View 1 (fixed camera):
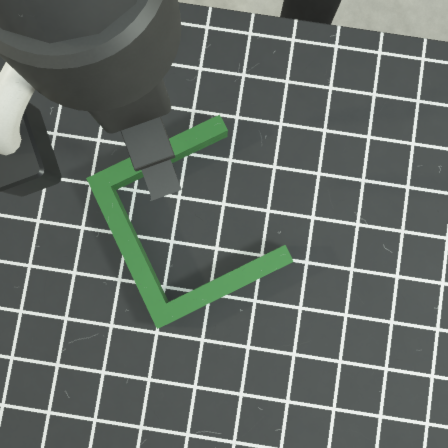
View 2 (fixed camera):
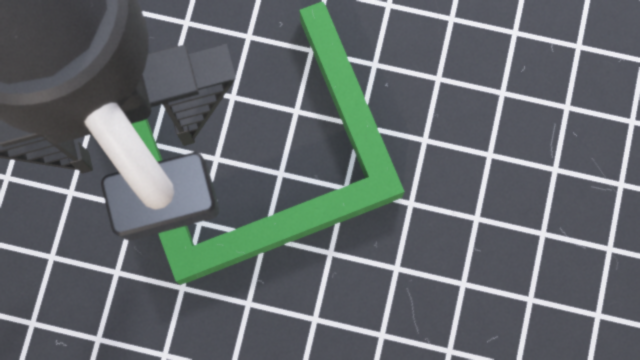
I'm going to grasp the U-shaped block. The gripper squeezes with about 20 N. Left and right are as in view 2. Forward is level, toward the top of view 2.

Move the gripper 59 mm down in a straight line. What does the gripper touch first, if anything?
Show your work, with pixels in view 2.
Path of the gripper's tip: [136, 148] to [154, 172]
Height above the table: 66 mm to 7 mm
Nothing is in the way.
Answer: Nothing
